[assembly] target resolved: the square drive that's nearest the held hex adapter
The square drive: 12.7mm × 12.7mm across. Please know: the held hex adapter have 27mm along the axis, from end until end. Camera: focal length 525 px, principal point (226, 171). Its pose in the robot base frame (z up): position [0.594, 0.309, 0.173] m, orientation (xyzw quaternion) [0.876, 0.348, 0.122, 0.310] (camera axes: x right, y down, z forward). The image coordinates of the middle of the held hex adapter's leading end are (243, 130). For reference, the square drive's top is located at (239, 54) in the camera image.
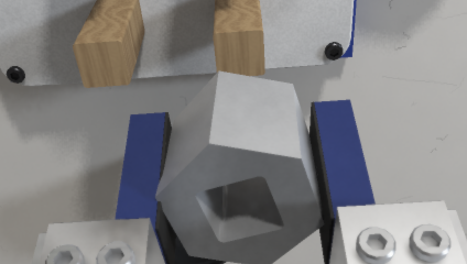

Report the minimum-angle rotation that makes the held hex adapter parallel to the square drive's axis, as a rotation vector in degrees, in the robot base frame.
[0, 3, 0]

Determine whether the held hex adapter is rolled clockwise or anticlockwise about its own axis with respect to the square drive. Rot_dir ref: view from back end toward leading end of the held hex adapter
Anticlockwise

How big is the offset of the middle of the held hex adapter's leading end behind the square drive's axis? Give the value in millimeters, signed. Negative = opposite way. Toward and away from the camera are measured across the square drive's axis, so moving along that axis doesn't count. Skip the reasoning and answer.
5

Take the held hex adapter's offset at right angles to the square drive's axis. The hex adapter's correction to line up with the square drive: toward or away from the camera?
Toward

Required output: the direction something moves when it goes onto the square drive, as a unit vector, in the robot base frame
[0.00, 0.00, -1.00]

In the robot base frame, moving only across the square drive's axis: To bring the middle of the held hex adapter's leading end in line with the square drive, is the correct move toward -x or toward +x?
-x

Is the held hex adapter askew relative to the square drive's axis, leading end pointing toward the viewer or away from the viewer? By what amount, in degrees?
Away, 2°

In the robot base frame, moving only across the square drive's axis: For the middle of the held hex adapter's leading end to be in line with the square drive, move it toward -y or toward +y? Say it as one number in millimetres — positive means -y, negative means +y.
-3

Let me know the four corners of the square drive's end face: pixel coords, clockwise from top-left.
(212, 33), (263, 29), (265, 75), (217, 78)

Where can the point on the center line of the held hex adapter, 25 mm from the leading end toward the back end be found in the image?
(240, 203)

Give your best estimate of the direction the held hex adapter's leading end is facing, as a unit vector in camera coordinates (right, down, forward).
[0.05, -0.60, 0.80]

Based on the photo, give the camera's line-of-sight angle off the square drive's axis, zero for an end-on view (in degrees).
26°

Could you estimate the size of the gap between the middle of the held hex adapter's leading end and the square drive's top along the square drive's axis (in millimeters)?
27 mm

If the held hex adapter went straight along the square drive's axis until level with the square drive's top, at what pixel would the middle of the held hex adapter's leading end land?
(241, 73)

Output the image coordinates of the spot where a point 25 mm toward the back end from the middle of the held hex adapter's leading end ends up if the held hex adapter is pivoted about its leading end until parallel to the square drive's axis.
(246, 206)
